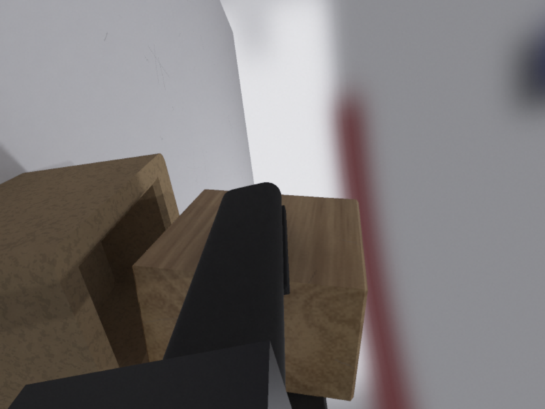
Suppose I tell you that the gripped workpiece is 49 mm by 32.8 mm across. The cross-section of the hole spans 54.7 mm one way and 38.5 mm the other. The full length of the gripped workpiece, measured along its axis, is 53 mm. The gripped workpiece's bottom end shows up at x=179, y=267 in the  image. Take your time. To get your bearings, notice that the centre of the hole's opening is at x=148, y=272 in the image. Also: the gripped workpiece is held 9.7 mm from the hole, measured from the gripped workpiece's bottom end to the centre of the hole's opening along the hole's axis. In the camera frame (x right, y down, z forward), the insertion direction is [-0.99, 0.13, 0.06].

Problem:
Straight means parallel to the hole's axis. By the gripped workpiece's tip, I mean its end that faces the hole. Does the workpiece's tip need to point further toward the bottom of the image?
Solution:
Yes
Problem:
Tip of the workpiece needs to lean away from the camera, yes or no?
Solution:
No
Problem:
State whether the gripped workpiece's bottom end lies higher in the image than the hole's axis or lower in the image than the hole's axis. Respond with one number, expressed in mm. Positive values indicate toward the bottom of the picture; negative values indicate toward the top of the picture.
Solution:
0
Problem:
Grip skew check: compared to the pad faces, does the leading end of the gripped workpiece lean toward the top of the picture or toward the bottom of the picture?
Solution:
Up
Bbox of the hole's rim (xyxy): [85, 183, 183, 394]
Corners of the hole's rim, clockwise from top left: x=157, y=183, x=183, y=275, x=135, y=394, x=85, y=267
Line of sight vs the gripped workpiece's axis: 68 degrees
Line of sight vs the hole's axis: 67 degrees
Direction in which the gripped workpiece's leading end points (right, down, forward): [-0.99, -0.07, 0.15]
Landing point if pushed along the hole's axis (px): x=148, y=271
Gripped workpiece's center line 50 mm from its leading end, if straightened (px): x=343, y=247
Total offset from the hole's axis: 0 mm
